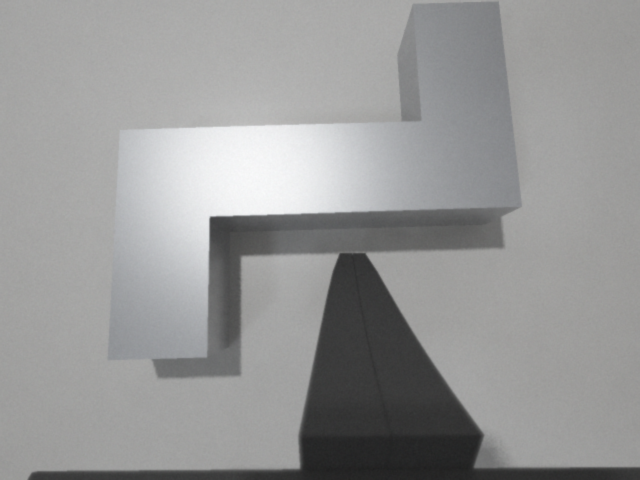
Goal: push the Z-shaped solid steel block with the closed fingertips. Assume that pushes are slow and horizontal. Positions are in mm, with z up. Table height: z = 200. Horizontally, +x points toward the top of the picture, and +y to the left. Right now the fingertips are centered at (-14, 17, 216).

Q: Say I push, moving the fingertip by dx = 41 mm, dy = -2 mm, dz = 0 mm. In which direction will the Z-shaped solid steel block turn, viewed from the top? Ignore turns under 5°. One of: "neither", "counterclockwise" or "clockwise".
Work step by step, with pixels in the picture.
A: The push goes from (351, 265) to (357, 146).
In the picture, it goes mostly up.
The center of mass is at (317, 181).
The push's line passes right of the center of mass.
Pushing up, right of the center of mass, turns it counterclockwise.
Answer: counterclockwise
